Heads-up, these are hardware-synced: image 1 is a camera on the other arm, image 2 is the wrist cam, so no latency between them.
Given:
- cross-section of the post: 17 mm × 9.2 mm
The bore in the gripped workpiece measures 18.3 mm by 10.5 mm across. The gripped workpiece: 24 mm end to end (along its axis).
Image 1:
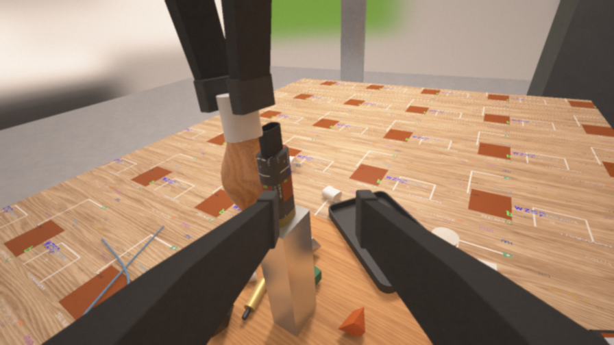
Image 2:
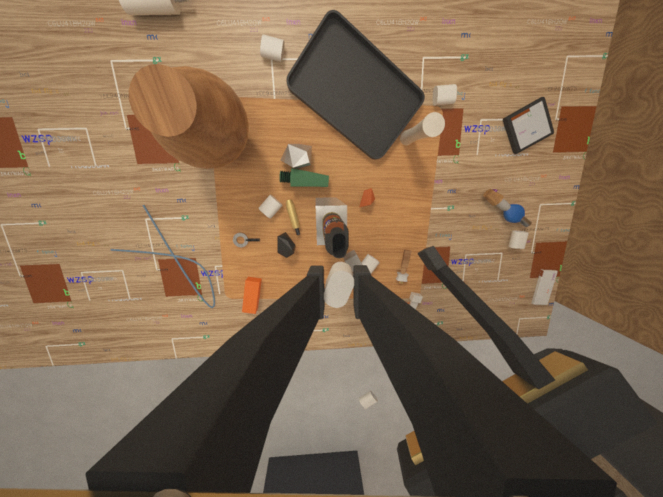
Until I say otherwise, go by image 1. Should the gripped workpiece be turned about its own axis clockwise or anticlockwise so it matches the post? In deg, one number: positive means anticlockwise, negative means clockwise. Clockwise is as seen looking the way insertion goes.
23.0
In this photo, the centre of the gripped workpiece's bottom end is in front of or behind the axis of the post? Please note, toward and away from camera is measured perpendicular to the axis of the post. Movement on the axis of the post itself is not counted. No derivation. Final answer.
In front
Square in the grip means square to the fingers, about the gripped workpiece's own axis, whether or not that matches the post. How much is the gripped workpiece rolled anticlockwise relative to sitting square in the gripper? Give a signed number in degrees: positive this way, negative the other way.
-23.0
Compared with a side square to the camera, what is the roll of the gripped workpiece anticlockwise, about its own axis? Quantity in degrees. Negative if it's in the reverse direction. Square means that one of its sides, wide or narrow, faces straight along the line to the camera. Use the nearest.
19.9
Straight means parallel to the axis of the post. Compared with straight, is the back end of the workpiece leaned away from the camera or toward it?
Away from the camera
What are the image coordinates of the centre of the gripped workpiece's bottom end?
(244, 137)
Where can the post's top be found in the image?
(268, 126)
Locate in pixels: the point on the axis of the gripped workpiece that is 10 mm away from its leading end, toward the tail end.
(241, 119)
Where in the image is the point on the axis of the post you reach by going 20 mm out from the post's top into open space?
(264, 94)
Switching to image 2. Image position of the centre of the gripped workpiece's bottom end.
(338, 277)
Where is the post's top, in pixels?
(339, 245)
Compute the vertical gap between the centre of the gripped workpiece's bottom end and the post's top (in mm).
1
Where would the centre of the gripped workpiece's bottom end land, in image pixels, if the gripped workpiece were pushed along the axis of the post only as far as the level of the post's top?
(338, 277)
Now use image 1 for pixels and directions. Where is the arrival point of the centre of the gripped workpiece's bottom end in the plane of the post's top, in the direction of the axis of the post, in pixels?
(244, 139)
